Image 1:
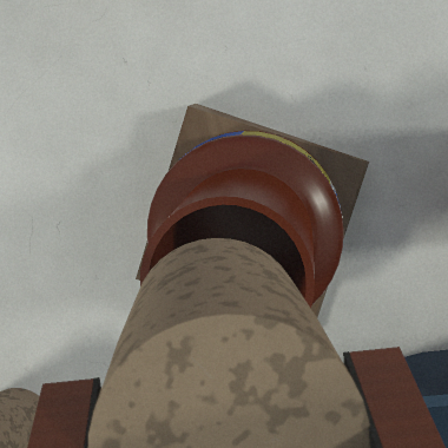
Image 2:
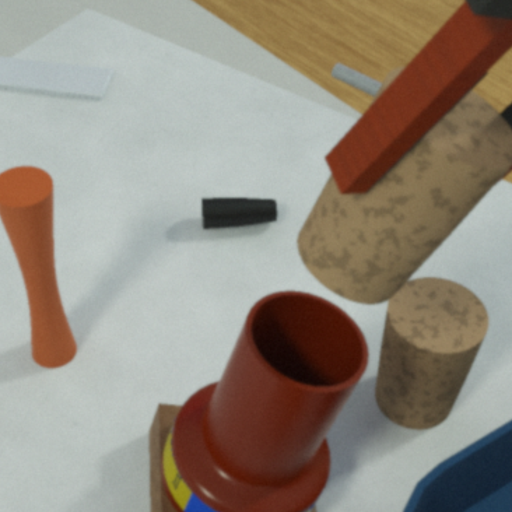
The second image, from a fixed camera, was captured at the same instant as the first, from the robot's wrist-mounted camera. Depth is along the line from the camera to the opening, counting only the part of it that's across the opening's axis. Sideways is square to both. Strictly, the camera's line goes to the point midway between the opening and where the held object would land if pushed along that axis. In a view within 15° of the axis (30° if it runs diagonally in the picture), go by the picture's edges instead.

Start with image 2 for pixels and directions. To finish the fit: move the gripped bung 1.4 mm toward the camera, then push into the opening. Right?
Not yet. Tilt the gripped bung's back end 7° left and 4° toward the camera, pivoting on its leading end. Then make that move, and push it straight in.
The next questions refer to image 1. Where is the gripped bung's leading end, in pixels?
(217, 320)
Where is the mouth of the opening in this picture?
(226, 283)
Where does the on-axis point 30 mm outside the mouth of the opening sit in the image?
(210, 327)
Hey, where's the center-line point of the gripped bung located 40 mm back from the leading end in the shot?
(228, 427)
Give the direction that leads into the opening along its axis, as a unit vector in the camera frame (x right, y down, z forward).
[0.09, -0.11, 0.99]
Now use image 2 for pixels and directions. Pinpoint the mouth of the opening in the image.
(307, 338)
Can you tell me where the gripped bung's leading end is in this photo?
(348, 260)
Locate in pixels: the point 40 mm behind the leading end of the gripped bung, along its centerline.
(437, 137)
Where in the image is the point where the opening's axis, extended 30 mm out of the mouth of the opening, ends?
(347, 261)
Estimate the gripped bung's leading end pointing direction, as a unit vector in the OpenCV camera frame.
[-0.38, 0.64, 0.67]
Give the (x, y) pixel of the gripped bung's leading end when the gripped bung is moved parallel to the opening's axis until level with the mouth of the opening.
(309, 335)
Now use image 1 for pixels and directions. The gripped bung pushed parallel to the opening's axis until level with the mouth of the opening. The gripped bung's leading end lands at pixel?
(231, 278)
